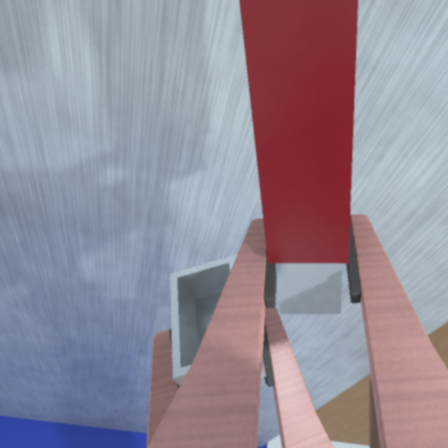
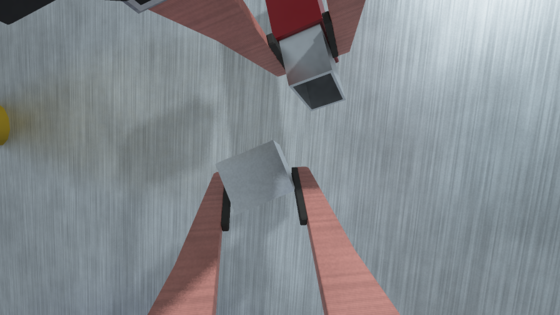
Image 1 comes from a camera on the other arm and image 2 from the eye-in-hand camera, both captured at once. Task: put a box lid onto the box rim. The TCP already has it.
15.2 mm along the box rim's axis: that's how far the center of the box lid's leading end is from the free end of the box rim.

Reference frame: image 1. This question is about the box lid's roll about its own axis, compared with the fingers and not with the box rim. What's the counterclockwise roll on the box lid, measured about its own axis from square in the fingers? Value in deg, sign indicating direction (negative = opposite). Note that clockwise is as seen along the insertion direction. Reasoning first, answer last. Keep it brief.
Across its leading end, its midline runs from x=170, y=321 to x=242, y=300
Square in the fingers, that would run from x=171, y=326 to x=241, y=296
So it's rolled about 8° counterclockwise
Answer: +8

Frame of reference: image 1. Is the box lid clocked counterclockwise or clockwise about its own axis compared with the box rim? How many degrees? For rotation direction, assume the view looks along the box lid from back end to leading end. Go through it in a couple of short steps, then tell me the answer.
Across its leading end, its midline runs from x=170, y=321 to x=242, y=300
Matched to the box rim, that would run from x=171, y=313 to x=242, y=308
So it's rolled about 15° clockwise
Answer: Clockwise, 15 degrees

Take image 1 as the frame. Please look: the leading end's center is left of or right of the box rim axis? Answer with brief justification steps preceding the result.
Leading end at x=206, y=311, box rim at x=312, y=274
Gap along the axis ≈ 15.2 mm
Pushed straight on, it lands at x=198, y=275
Its miss has a component of 114.0 px left
Scale that way ≈ 3.57 px/mm
Offset = 114.0 / 3.57 = 31.9 mm
Answer: Left

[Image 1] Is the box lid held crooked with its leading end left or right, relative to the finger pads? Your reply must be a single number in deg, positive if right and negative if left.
-19

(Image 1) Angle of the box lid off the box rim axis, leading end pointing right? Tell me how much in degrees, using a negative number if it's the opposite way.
-10

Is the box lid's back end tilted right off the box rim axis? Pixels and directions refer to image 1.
Yes

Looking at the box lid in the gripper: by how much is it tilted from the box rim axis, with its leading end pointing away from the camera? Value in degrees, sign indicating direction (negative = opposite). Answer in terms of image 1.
-14
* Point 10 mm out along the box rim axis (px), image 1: x=313, y=298
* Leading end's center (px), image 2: x=251, y=152
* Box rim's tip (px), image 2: x=320, y=93
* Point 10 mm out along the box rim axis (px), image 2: x=325, y=117
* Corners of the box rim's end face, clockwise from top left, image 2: x=288, y=85, x=332, y=69, x=345, y=99, x=310, y=111
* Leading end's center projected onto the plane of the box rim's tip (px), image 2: x=246, y=118

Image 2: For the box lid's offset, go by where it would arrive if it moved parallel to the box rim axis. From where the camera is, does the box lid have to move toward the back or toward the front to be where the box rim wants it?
front

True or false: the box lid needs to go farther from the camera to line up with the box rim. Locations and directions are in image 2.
False
